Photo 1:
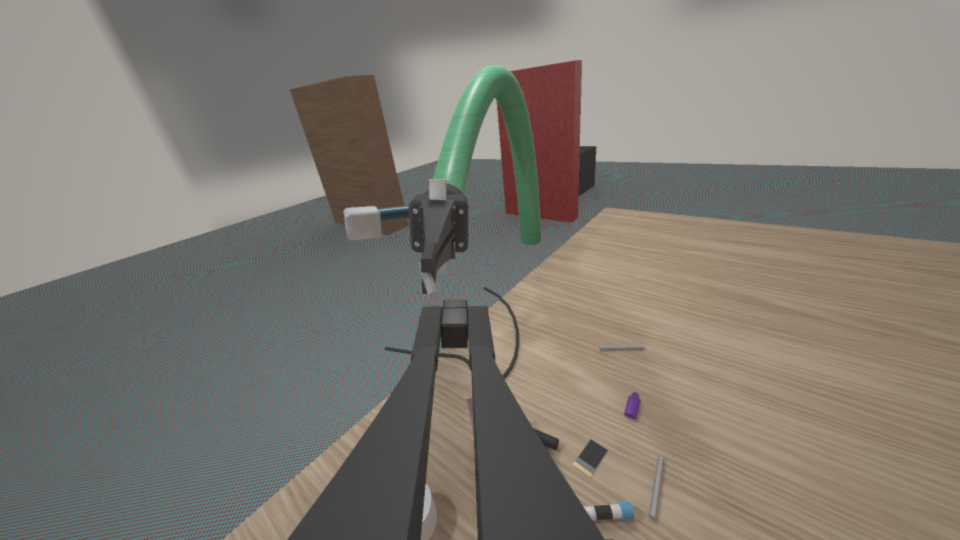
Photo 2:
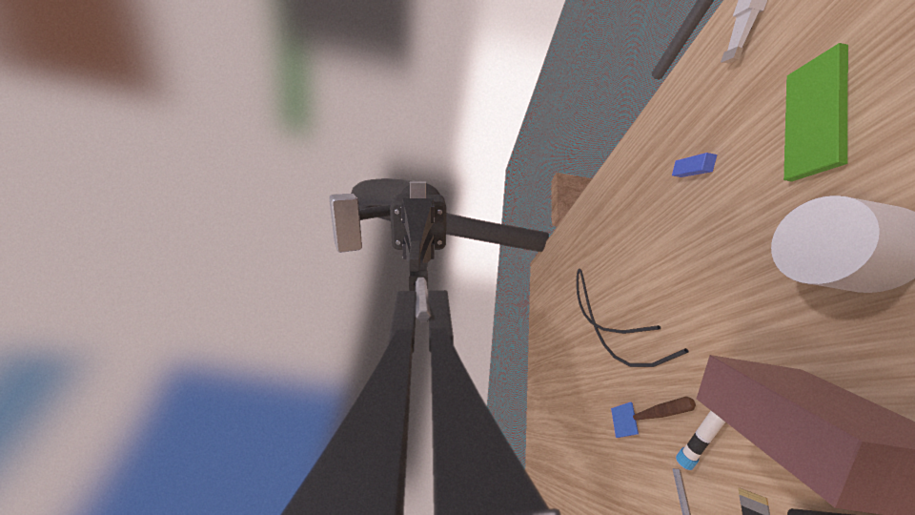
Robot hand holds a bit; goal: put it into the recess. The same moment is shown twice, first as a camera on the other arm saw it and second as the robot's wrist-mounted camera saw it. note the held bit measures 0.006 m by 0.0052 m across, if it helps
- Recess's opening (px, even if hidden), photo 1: (455, 310)
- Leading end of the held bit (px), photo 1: (433, 295)
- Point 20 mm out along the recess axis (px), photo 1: (455, 293)
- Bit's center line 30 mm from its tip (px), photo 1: (427, 277)
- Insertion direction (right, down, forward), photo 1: [0.05, 0.37, -0.93]
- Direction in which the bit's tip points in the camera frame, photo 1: [0.26, 0.32, -0.91]
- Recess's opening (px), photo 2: (418, 284)
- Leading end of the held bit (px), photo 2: (421, 281)
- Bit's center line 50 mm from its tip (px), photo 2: (423, 309)
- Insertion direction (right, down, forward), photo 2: [-0.09, -0.37, 0.92]
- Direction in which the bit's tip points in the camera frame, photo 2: [-0.13, -0.17, 0.98]
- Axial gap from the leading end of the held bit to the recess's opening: 22.2 mm
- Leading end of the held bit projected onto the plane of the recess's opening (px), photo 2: (421, 266)
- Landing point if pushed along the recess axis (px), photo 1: (429, 315)
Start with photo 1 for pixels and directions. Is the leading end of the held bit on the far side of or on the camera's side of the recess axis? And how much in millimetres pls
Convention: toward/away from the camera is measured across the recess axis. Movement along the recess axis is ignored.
Far side, 3.8 mm
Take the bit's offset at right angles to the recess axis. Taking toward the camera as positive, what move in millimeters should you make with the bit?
3.8 mm
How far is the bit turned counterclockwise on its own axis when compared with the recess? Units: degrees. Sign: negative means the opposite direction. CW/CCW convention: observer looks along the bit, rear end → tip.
1
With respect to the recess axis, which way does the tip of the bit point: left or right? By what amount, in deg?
Right, 12°
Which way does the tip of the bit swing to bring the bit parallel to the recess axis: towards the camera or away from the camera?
Away
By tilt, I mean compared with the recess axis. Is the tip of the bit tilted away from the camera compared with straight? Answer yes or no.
no
